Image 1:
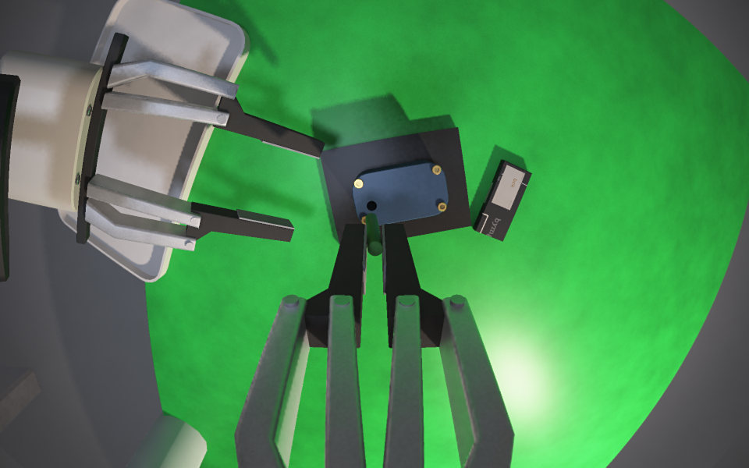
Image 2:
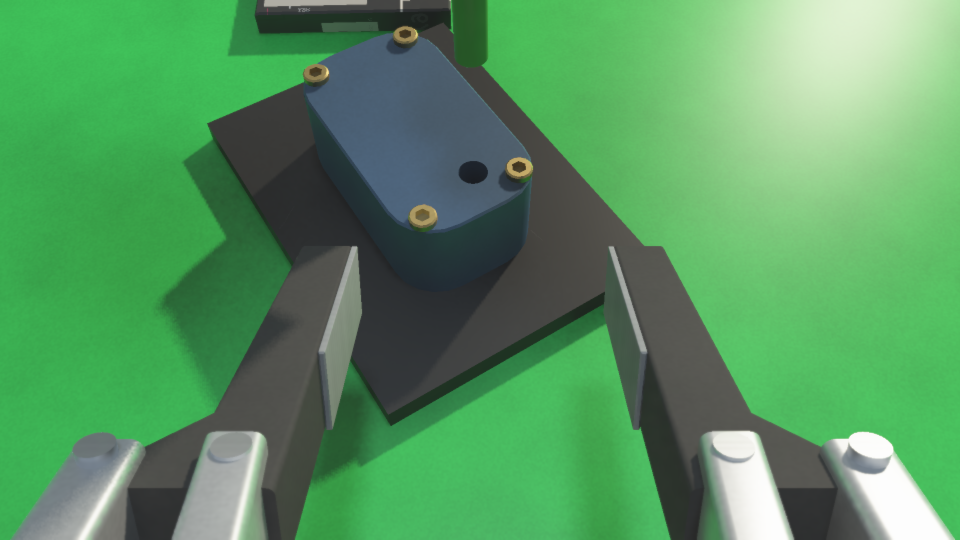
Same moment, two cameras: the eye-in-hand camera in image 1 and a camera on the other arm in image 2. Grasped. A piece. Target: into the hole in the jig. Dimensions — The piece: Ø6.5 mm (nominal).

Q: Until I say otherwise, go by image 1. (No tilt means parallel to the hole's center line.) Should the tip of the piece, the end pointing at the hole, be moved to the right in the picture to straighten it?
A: Yes

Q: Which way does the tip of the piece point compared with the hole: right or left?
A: Left
